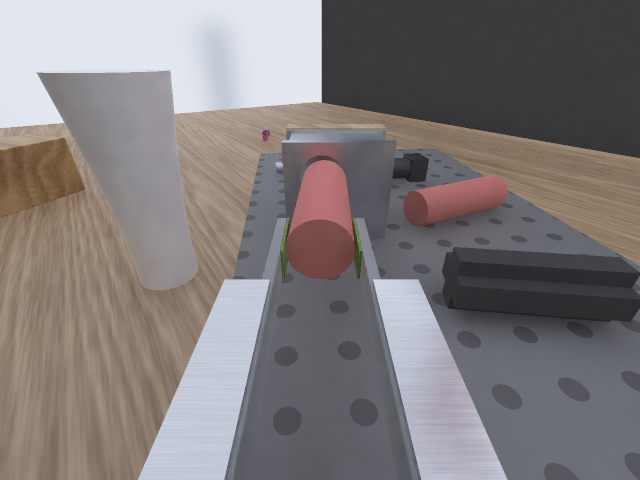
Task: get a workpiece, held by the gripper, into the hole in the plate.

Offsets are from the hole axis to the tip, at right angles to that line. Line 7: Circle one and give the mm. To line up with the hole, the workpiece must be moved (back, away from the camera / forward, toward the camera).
Forward, toward the camera, 2 mm
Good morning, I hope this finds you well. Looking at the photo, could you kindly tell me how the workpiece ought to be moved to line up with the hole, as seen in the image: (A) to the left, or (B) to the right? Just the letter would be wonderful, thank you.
A
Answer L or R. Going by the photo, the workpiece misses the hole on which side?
R
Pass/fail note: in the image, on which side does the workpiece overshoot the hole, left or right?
Right
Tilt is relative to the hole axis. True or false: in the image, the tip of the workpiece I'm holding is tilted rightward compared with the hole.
True
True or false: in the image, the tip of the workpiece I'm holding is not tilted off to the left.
True
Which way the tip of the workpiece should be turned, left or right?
It should be turned to the left.
